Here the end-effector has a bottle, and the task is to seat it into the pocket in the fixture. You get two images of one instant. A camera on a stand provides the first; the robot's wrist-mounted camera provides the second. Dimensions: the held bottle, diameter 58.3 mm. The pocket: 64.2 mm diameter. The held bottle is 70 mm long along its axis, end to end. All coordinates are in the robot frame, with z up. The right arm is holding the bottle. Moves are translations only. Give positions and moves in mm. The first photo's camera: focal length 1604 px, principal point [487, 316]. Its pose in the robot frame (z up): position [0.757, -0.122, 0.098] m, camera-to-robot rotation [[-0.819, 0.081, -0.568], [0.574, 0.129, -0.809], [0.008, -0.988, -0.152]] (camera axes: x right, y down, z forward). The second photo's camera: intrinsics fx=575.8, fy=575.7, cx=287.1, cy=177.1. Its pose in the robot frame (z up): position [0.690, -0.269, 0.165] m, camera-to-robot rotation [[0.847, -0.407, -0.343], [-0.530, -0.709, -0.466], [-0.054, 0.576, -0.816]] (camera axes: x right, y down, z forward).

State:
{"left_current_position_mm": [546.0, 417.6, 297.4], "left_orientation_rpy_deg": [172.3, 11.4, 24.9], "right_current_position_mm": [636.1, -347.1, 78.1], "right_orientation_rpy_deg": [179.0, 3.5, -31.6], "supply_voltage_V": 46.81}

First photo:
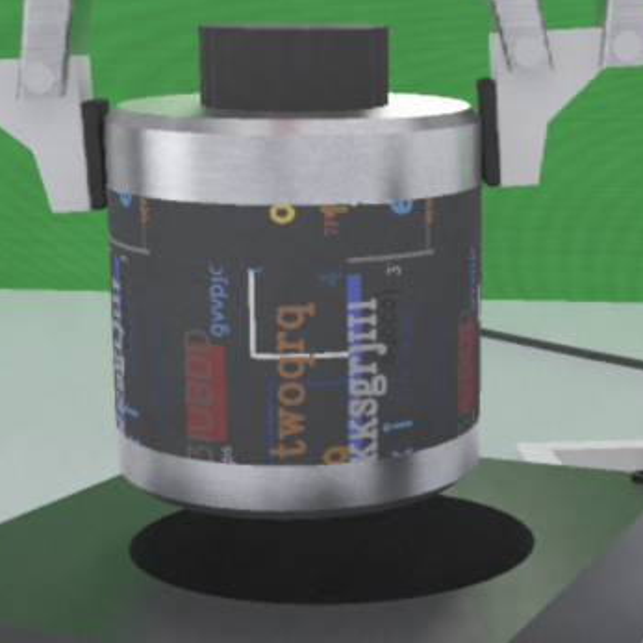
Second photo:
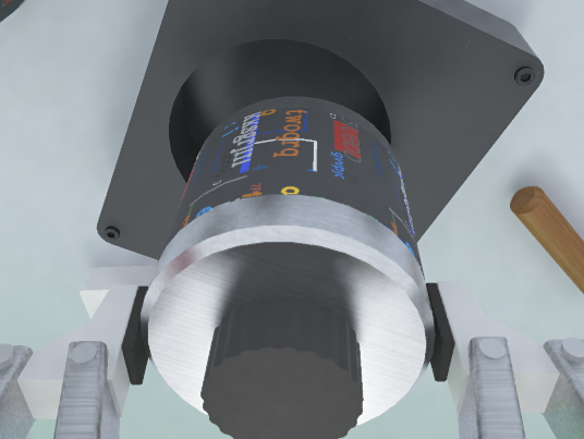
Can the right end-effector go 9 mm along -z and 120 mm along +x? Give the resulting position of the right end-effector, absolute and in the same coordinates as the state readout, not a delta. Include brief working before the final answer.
Now at [636.1, -347.1, 78.1]
Move by [120.0, 0.0, -9.0]
x: 636.1 + 120.0 = 756.1
y: -347.1 + 0.0 = -347.1
z: 78.1 - 9.0 = 69.1
Answer: [756.1, -347.1, 69.1]
